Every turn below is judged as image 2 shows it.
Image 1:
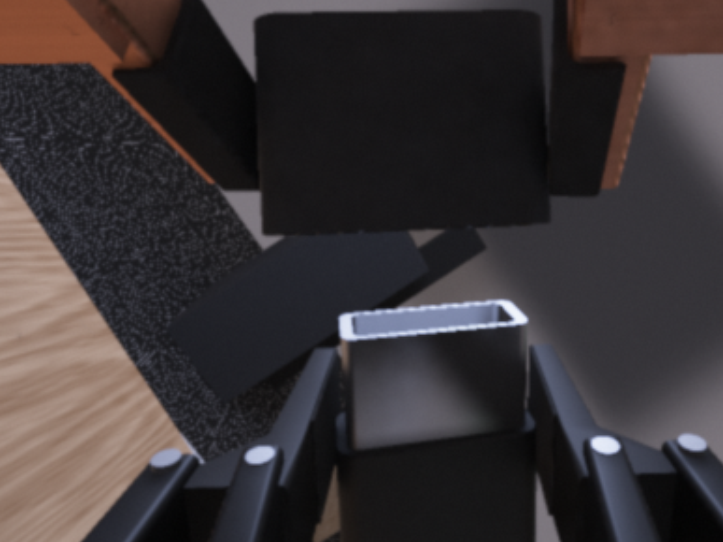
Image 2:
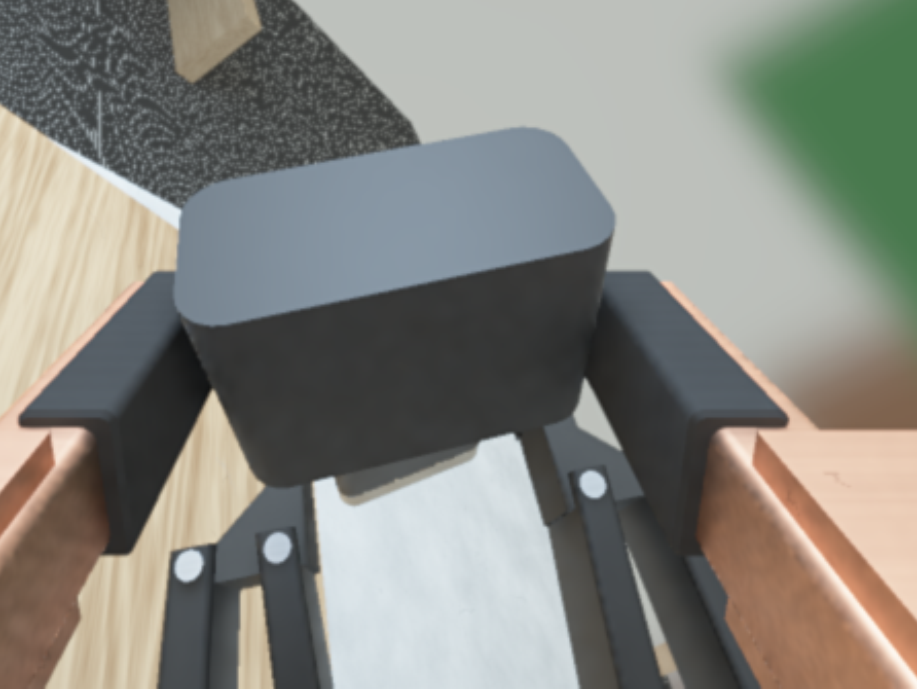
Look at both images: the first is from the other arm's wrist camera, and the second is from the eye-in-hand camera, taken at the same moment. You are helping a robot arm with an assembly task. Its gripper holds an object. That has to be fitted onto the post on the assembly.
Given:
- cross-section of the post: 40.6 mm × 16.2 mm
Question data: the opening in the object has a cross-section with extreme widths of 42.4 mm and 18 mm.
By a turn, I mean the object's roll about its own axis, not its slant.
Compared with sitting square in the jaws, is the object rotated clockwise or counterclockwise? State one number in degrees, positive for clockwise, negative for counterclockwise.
-12.1
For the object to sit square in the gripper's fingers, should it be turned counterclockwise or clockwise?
clockwise
